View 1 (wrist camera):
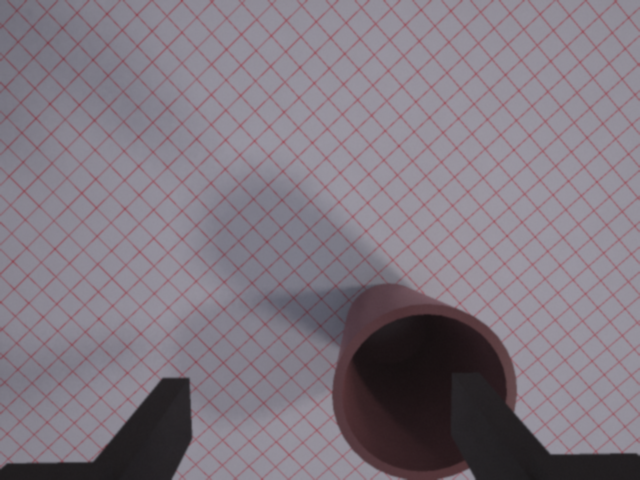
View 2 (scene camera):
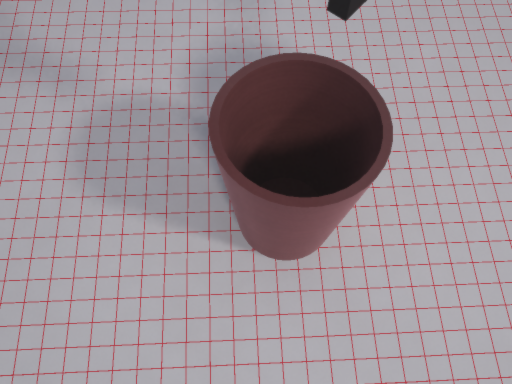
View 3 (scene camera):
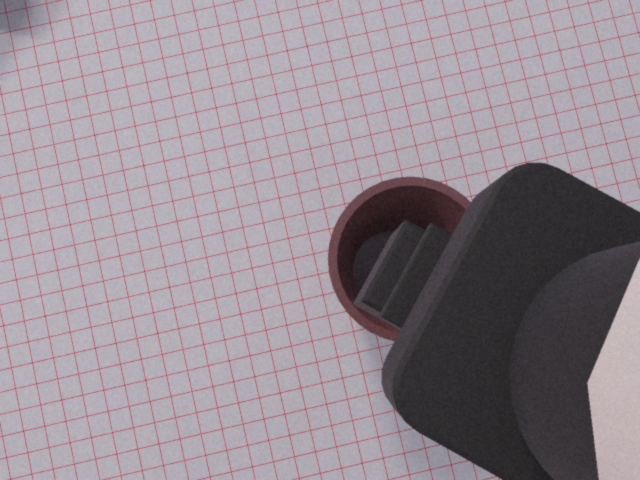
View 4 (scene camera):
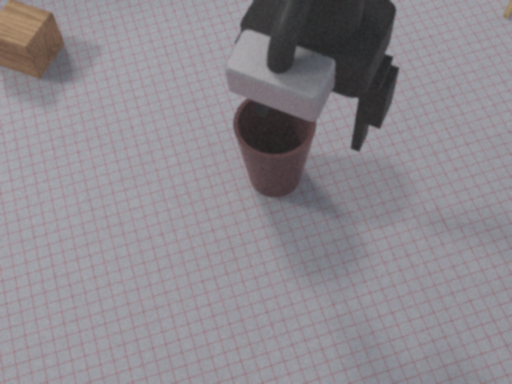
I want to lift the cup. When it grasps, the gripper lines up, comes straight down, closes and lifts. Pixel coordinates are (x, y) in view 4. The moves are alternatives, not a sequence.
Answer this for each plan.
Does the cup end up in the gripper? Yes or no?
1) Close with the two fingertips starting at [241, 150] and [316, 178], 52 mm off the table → No
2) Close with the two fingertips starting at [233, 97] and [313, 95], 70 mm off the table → No
